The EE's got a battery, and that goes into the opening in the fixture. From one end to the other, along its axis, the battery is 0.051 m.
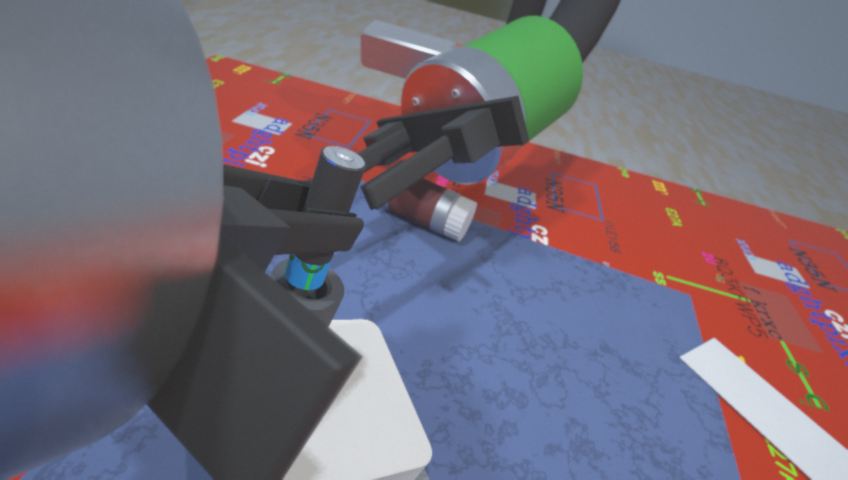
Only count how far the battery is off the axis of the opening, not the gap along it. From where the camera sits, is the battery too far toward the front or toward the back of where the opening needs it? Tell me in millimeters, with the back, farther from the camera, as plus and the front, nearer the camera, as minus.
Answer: -4.4 mm
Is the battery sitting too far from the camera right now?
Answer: No
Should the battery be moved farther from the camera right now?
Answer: Yes
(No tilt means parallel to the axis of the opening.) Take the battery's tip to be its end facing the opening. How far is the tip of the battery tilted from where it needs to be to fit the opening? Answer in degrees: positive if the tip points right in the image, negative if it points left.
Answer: +3°
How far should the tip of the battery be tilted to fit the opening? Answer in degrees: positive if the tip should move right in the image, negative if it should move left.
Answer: -3°
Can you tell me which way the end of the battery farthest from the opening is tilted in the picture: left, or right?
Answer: Left
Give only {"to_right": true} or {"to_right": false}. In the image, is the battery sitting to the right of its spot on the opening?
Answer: {"to_right": false}
